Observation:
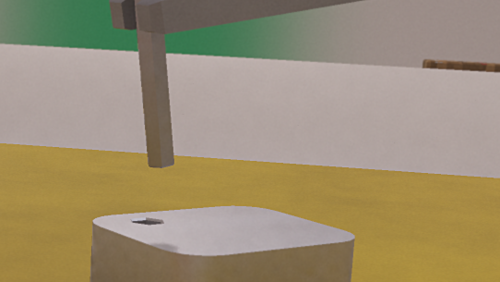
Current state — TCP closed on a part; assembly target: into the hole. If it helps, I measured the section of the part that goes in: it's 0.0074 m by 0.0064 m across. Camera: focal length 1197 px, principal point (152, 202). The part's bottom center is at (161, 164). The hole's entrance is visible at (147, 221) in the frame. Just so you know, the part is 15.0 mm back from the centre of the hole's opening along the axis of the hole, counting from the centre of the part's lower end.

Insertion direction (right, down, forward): [-0.05, 0.98, 0.18]
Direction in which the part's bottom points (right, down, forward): [0.08, 0.95, 0.30]
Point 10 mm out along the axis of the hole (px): (149, 181)
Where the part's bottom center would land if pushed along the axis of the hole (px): (157, 224)
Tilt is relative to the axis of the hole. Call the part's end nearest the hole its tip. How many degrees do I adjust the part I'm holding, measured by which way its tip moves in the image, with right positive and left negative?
-8°
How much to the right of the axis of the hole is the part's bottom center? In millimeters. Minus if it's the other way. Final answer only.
2.7
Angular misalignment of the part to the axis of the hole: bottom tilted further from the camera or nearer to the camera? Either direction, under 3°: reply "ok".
Further
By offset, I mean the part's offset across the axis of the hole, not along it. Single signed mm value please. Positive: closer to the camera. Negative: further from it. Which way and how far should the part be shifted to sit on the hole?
-3.5
